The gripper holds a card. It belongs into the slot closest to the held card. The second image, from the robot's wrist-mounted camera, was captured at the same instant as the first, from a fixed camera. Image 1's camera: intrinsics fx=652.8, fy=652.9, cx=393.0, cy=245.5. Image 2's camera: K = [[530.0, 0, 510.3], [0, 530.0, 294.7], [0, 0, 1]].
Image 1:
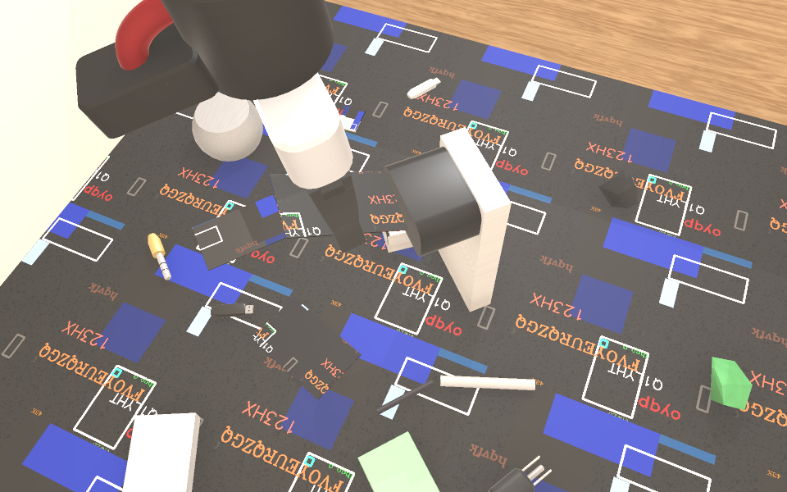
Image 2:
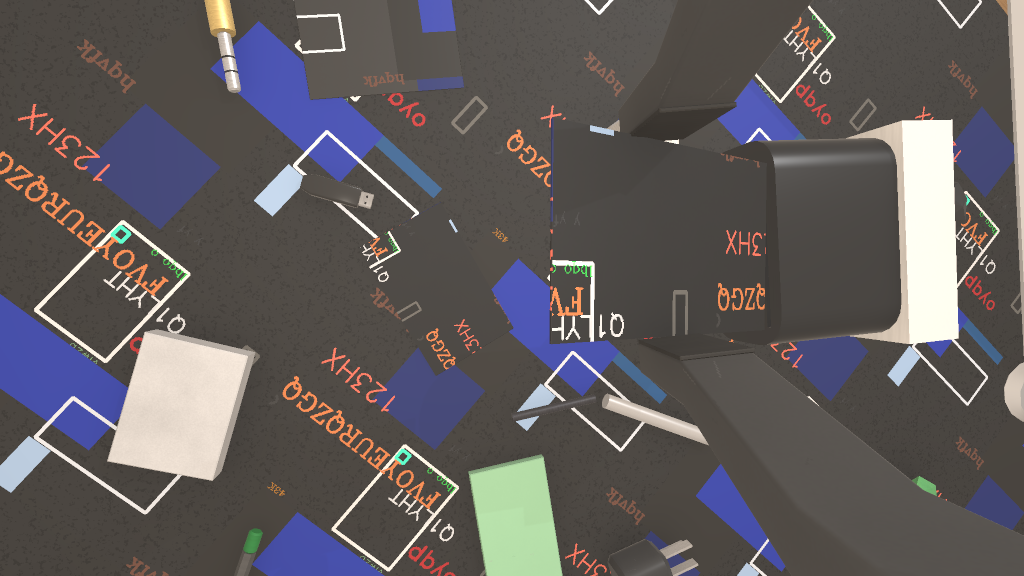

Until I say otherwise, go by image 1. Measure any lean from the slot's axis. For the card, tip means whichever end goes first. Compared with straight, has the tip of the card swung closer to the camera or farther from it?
farther
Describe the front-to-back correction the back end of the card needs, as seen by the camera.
Leaning away from the camera
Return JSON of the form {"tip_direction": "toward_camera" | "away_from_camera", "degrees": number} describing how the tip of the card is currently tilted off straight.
{"tip_direction": "away_from_camera", "degrees": 15.1}
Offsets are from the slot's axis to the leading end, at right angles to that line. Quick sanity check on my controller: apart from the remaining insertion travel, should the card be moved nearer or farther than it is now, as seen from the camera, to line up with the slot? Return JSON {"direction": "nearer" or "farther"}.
{"direction": "farther"}
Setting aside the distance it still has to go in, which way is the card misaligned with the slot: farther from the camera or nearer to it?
Nearer
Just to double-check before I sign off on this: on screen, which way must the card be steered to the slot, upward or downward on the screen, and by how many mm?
Downward, 3 mm
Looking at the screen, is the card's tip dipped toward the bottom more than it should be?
Yes
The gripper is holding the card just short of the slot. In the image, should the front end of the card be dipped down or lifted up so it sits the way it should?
up
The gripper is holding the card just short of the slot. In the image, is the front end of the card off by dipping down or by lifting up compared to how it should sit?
down
